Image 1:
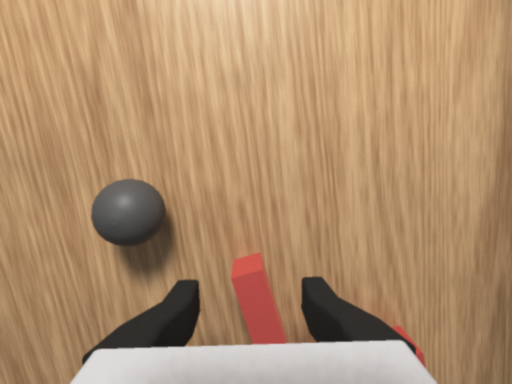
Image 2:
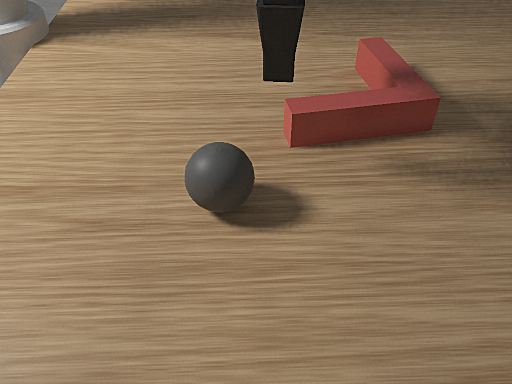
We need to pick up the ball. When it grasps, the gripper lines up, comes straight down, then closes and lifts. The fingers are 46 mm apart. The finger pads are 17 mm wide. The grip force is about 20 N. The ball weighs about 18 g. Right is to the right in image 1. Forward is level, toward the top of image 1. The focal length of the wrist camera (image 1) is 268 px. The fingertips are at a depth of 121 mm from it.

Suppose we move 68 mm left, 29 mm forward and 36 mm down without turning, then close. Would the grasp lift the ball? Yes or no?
Yes

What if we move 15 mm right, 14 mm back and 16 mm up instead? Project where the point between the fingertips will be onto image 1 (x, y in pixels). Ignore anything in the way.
[289, 348]

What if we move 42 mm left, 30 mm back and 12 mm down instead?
[168, 337]

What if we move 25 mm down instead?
[250, 270]

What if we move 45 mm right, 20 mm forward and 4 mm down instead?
[349, 249]
